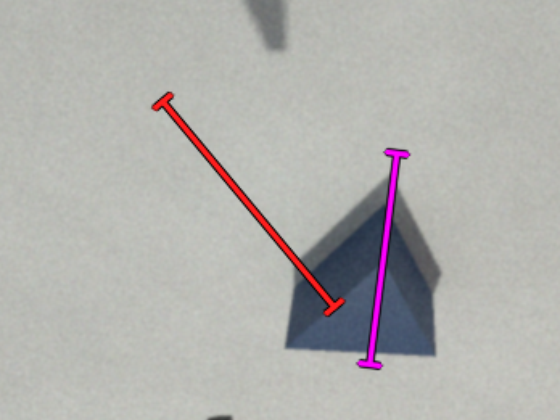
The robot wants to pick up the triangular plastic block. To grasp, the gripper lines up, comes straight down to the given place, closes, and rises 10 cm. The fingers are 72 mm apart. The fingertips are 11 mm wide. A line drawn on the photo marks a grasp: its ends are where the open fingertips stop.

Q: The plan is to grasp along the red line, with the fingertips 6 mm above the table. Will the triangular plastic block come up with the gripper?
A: No.
